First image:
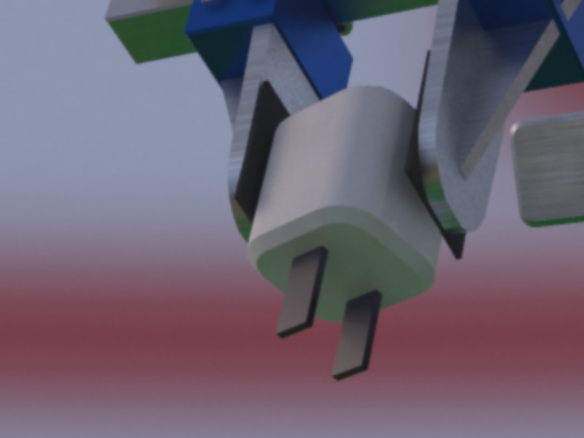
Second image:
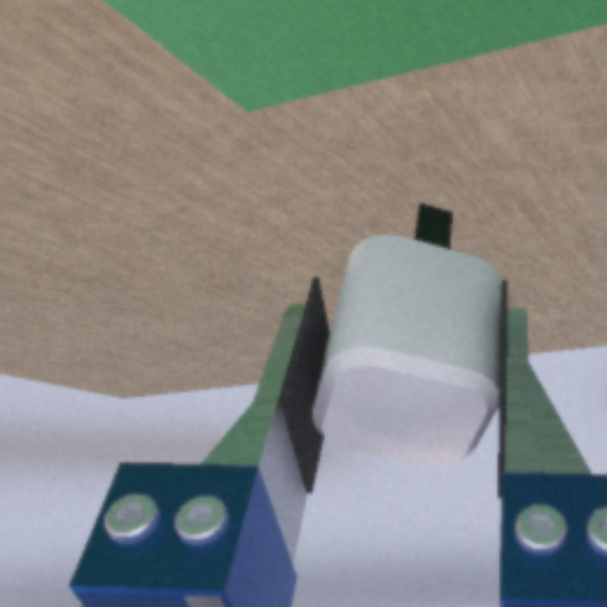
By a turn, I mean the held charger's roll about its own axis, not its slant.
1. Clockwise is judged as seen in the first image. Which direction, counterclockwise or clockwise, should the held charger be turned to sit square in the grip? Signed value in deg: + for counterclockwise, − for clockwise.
-18
